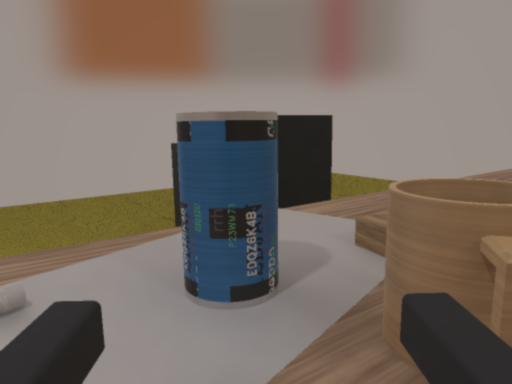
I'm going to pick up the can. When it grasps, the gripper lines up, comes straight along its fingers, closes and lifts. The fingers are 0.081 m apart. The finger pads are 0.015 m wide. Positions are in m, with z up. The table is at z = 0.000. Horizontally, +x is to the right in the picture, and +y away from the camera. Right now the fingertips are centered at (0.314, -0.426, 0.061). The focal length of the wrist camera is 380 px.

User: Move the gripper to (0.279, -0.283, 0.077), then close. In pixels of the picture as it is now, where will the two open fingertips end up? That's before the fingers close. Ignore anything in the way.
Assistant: (134, 185) and (262, 183)

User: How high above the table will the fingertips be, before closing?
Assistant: 0.077 m

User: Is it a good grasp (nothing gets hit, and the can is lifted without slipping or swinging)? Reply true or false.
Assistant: false

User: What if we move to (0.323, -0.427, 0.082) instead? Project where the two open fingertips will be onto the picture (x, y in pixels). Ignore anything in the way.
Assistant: (129, 253) and (440, 246)

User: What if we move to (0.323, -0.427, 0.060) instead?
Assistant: (135, 330) and (432, 323)
